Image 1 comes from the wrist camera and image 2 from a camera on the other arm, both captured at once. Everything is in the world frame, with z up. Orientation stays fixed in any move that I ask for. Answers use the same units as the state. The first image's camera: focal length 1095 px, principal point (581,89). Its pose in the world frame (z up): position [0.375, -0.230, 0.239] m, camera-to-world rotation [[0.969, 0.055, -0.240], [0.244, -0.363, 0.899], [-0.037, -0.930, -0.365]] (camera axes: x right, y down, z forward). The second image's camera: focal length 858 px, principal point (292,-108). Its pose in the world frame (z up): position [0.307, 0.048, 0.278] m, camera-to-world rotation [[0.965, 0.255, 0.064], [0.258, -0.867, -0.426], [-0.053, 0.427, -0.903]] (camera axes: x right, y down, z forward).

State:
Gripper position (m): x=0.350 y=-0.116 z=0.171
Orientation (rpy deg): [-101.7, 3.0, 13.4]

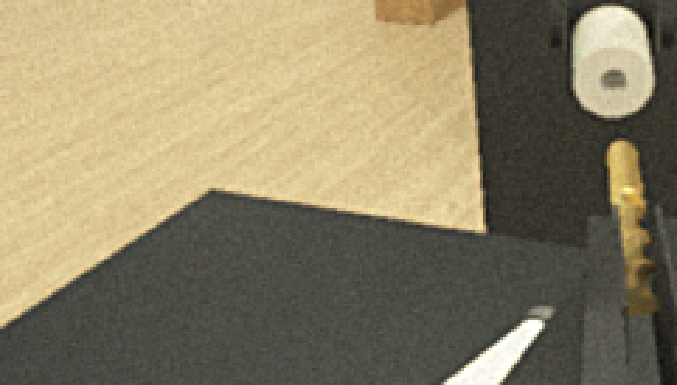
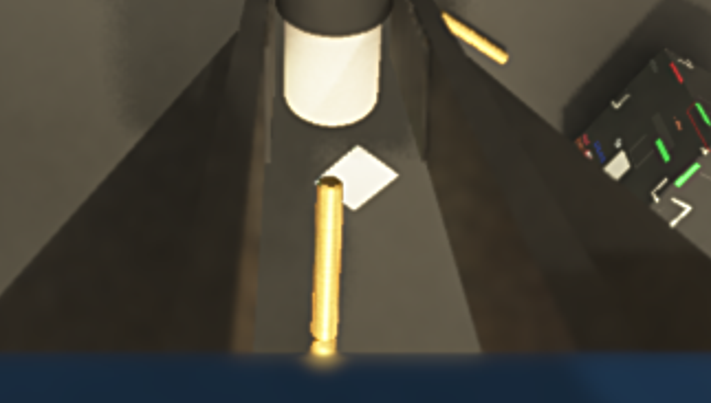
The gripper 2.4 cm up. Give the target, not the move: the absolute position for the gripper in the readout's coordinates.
x=0.350 y=-0.116 z=0.195
